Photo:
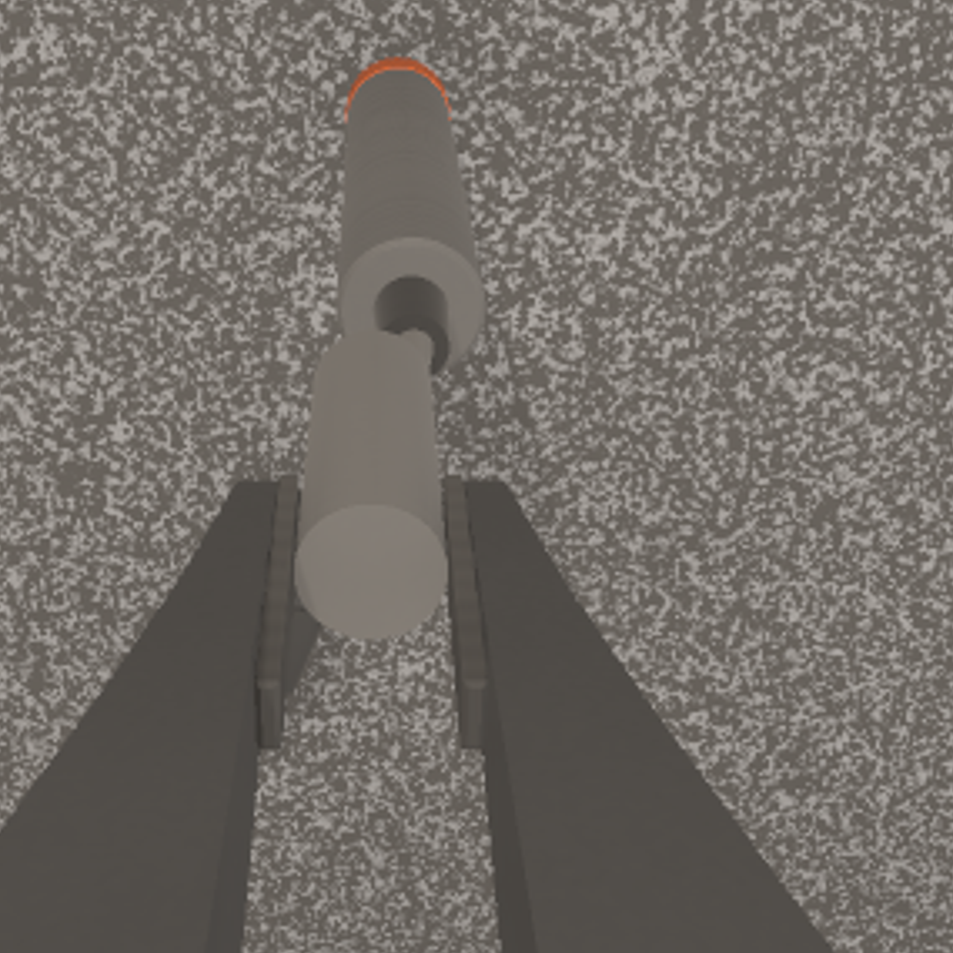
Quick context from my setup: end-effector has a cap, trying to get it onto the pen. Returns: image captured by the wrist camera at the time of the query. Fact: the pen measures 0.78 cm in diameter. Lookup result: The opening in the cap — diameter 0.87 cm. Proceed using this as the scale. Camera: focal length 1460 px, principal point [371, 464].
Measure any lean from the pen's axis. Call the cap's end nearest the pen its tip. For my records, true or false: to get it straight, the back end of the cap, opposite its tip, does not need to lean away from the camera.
False
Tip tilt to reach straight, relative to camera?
2.0° toward the camera.
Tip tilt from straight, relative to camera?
2.0° away from the camera.
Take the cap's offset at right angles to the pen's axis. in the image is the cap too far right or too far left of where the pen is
too far left
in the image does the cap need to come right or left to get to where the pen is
right
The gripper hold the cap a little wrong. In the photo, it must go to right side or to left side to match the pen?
Right side
